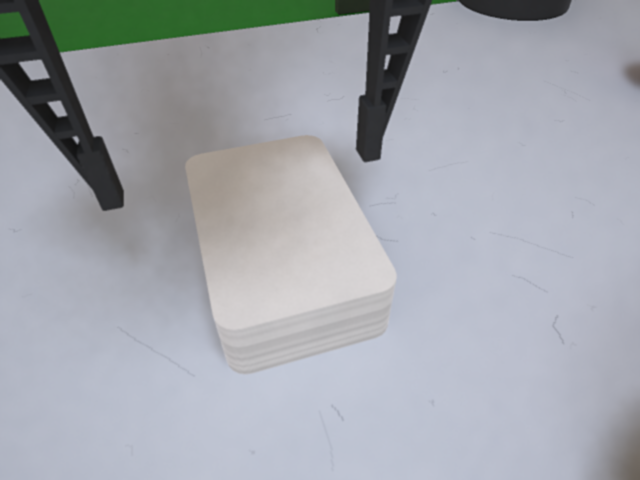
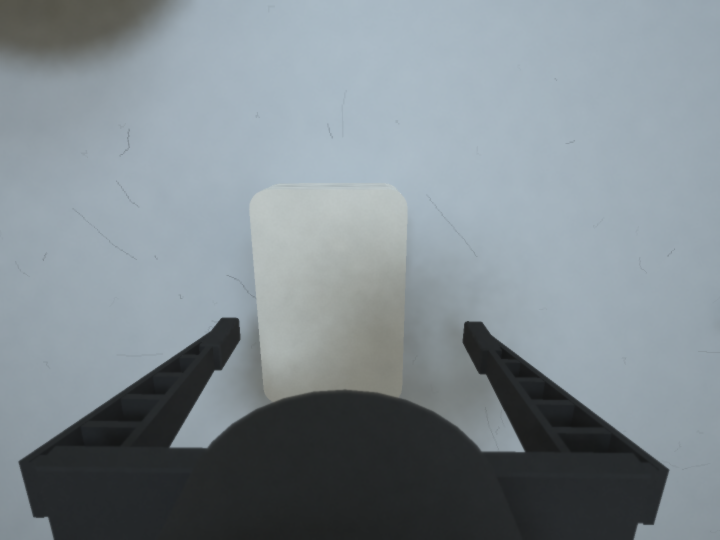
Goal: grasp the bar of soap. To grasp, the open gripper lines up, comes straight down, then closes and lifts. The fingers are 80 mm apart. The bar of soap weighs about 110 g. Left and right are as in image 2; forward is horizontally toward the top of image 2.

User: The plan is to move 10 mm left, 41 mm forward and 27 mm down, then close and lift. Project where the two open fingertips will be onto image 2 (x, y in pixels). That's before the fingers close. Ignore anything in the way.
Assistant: (224, 204) and (428, 207)

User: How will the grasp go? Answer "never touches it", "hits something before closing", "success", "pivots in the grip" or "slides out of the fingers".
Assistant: success

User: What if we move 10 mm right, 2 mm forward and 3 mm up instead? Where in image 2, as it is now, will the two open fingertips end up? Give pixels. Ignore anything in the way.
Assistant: (266, 327) and (495, 331)

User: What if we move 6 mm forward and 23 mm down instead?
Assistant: (254, 291) and (450, 294)

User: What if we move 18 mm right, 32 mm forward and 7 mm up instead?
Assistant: (282, 246) and (531, 250)
